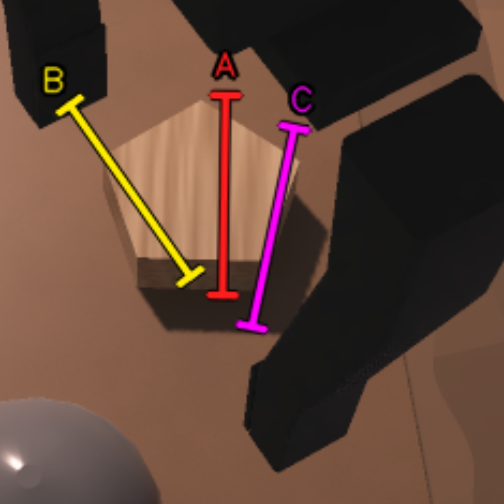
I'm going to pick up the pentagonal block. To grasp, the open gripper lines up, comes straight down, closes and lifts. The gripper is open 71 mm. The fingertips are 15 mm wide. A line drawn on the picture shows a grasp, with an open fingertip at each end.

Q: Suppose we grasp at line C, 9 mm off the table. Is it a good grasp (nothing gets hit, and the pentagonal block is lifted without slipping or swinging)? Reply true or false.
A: true
